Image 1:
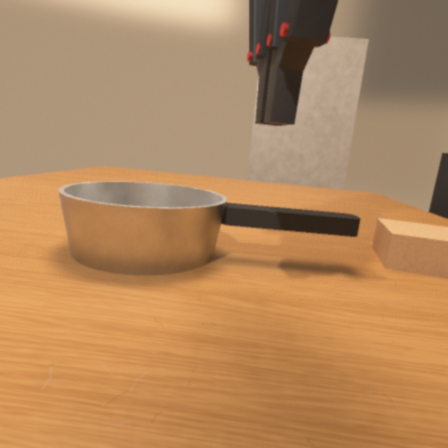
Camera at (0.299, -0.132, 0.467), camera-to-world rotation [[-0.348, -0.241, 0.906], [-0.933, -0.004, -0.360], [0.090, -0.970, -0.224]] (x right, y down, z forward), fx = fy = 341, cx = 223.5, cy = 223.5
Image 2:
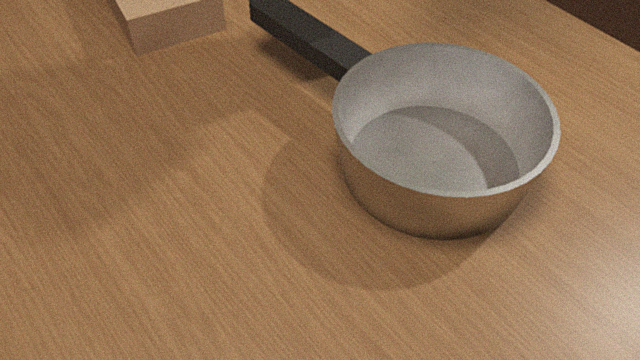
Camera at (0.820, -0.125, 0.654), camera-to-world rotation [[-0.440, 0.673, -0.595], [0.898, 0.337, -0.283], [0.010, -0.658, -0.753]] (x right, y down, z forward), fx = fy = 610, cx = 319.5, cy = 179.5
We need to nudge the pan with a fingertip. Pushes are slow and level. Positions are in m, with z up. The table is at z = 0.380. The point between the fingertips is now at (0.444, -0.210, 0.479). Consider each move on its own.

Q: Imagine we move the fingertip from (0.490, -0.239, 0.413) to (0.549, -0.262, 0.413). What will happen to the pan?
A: It slides, and turns counterclockwise by about 25° (seen from above).

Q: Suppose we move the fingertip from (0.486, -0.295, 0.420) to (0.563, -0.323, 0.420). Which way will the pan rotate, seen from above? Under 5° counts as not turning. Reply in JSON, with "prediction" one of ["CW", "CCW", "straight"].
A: {"prediction": "CCW"}

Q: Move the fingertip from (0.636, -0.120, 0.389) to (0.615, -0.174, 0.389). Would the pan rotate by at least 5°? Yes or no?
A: Yes

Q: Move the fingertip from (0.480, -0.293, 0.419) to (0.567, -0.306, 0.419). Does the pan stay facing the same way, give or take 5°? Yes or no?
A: No

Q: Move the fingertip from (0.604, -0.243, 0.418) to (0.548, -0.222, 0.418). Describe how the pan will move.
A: It slides, and turns clockwise by about 25° (seen from above).

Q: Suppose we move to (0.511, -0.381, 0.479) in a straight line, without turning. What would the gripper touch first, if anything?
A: Nothing

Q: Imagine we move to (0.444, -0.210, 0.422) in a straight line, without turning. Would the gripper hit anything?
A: No.

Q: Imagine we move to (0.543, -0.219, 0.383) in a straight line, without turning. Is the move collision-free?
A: No.

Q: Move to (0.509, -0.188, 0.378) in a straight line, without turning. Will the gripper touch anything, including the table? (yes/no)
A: yes
